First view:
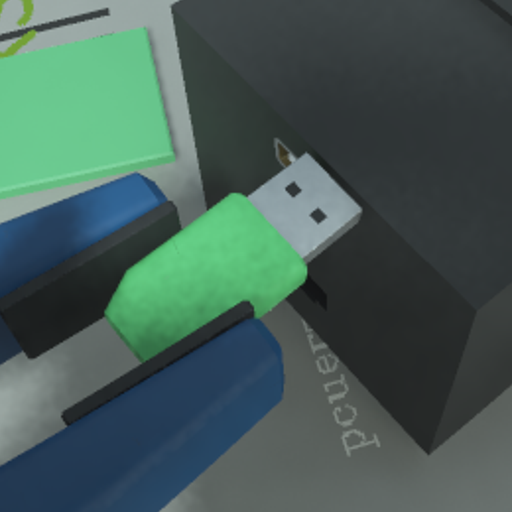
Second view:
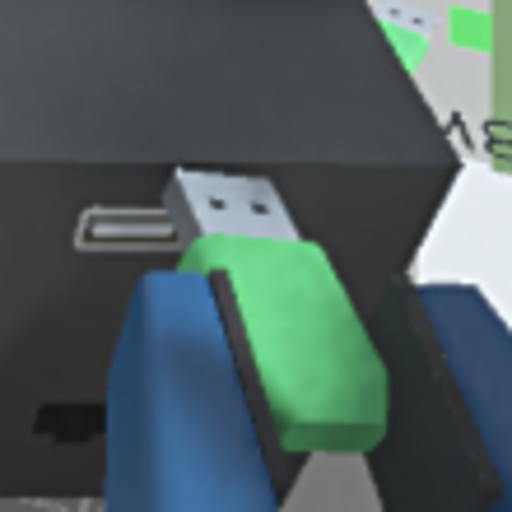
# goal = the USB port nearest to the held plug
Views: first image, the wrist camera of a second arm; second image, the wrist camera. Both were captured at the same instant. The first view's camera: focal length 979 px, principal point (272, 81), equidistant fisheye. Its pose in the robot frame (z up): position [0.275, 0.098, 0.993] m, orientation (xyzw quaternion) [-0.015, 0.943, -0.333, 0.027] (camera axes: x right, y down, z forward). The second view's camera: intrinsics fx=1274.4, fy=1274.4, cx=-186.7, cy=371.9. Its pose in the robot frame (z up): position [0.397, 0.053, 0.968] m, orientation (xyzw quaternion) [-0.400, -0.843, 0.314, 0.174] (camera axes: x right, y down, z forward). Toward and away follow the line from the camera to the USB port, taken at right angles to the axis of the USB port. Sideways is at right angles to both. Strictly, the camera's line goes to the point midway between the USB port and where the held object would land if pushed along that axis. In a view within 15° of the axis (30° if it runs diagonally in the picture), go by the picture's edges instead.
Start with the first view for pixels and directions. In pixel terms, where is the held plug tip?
(333, 186)

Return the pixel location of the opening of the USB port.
(303, 175)

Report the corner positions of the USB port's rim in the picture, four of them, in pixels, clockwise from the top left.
(277, 140), (329, 193), (329, 210), (279, 158)

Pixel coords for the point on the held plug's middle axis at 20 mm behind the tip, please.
(227, 268)

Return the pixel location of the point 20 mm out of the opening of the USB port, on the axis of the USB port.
(197, 246)

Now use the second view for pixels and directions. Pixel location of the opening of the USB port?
(135, 229)

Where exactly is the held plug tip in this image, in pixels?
(214, 189)

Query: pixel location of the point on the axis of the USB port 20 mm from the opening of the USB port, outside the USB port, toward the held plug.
(173, 350)

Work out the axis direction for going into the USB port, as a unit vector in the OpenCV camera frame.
[-0.04, -0.74, 0.67]

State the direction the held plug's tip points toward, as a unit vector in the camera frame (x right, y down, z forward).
[-0.10, -0.74, 0.66]

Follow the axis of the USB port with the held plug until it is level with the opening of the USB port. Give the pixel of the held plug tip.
(213, 186)

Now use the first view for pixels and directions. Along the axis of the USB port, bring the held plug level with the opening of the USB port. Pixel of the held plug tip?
(336, 184)

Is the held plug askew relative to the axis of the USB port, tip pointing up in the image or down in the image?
Up

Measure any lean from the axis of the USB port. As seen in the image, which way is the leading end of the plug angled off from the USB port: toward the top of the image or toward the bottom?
top

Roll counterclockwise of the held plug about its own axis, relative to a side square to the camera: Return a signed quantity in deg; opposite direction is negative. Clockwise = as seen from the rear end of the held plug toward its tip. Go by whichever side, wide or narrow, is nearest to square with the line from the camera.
+15.6

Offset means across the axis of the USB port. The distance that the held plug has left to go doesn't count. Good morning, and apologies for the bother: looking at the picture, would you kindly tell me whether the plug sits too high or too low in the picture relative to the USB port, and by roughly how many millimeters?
Too low, by 3.9 mm

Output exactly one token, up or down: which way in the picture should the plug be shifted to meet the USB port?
up

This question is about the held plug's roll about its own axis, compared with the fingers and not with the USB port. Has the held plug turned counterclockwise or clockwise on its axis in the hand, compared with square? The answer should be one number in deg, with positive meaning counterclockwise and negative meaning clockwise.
-9.2

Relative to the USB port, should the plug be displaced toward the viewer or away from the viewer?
Away from the viewer

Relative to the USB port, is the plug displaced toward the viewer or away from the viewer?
Toward the viewer

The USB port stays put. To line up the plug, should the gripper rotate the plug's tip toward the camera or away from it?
Rotate the tip 1.6° toward the camera.

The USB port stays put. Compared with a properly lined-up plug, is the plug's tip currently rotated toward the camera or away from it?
The tip is rotated 1.6° away from the camera.

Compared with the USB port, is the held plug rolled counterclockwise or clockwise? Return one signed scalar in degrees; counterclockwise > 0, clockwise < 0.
-9.2

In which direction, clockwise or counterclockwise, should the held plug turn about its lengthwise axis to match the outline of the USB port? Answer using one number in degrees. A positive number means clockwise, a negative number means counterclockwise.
-9.2
